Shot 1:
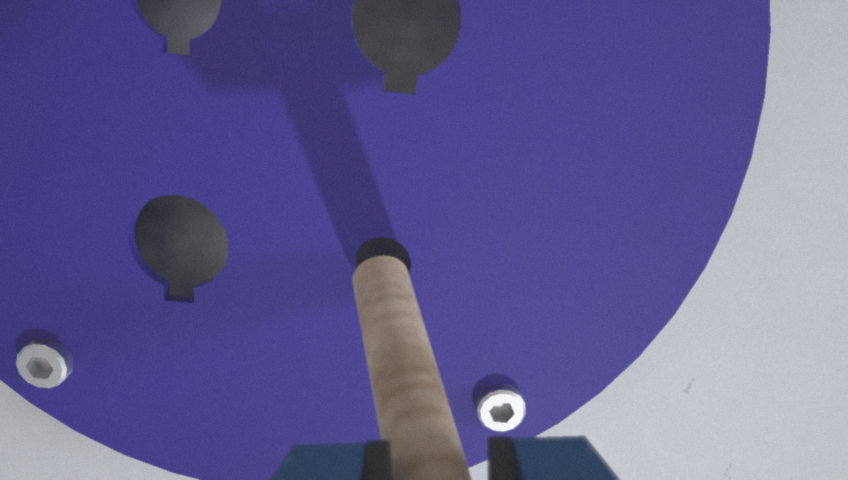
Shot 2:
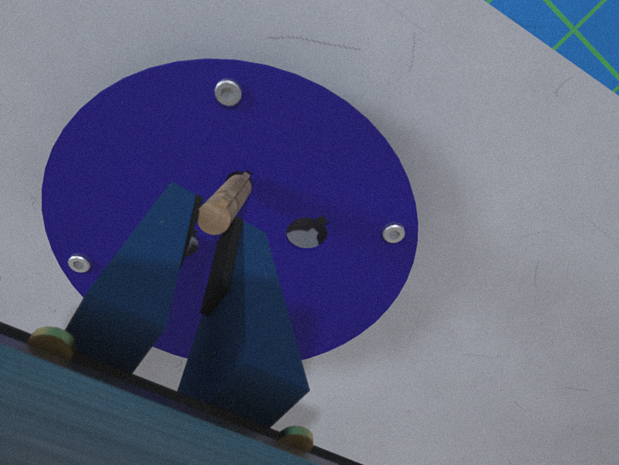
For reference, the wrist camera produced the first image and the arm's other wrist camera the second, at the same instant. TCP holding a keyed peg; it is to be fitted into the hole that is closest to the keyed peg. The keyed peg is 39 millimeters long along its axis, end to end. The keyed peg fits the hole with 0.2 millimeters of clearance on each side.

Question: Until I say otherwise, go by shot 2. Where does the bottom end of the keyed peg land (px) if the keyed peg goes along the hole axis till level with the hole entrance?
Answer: [240, 181]
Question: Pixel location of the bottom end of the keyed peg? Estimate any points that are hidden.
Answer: [238, 187]
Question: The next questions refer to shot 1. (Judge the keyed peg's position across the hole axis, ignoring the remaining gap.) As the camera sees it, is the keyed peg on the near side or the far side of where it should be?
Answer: the far side
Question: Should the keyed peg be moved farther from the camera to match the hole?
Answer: No
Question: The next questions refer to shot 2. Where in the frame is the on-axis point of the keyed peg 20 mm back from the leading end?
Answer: [227, 201]
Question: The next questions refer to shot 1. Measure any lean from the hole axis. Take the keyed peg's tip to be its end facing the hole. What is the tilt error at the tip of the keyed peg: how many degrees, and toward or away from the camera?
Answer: 14° toward the camera
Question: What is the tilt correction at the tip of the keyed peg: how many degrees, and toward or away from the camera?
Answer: 14° away from the camera
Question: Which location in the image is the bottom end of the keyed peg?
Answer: [380, 277]
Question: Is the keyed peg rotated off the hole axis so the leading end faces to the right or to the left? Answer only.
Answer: left
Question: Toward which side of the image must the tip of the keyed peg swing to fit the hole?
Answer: Right
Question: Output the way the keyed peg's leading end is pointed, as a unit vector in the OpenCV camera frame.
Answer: [-0.21, -0.56, 0.80]
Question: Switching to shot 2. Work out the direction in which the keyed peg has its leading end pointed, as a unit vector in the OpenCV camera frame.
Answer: [0.00, -0.26, 0.96]
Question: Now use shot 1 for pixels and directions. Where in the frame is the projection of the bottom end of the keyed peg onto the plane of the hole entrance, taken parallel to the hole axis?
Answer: [381, 269]
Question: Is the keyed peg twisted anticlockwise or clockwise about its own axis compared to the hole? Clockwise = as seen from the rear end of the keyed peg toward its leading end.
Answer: anticlockwise
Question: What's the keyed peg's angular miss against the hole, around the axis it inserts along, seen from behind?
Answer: 9 degrees counterclockwise
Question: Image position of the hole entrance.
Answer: [382, 264]
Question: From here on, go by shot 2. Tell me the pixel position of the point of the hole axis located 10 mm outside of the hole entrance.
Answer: [234, 201]
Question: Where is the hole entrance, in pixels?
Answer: [238, 182]
